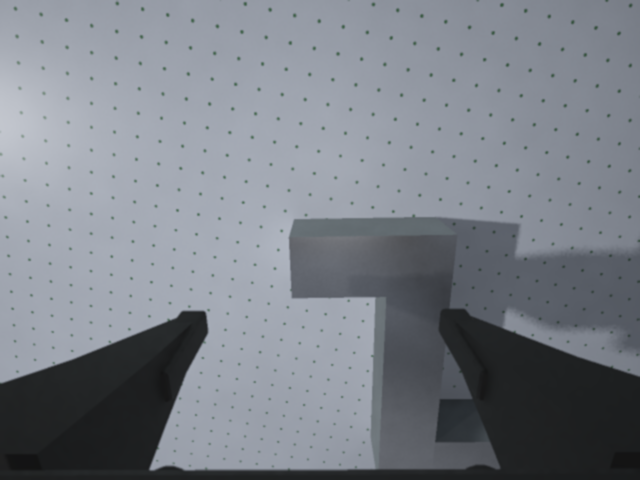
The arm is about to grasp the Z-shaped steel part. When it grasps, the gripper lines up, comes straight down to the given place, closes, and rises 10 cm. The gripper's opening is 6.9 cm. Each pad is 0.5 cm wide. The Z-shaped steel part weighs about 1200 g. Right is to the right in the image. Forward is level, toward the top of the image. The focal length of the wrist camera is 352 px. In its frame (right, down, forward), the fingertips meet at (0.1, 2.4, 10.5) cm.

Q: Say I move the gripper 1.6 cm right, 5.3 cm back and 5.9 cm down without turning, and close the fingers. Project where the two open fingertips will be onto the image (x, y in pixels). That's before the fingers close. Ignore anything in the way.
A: (285, 352) and (422, 351)

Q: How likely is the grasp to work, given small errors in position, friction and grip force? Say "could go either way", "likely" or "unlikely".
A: unlikely

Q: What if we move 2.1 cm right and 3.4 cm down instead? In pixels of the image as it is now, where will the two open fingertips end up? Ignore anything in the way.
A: (287, 275) and (464, 274)

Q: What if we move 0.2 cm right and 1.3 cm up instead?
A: (200, 348) and (462, 346)

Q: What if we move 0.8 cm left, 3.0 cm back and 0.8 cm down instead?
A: (200, 385) and (399, 384)

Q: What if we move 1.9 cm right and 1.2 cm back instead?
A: (273, 355) and (496, 353)

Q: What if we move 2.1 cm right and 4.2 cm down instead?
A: (290, 268) and (458, 266)

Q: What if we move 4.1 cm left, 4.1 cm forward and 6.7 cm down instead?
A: (153, 161) and (309, 159)
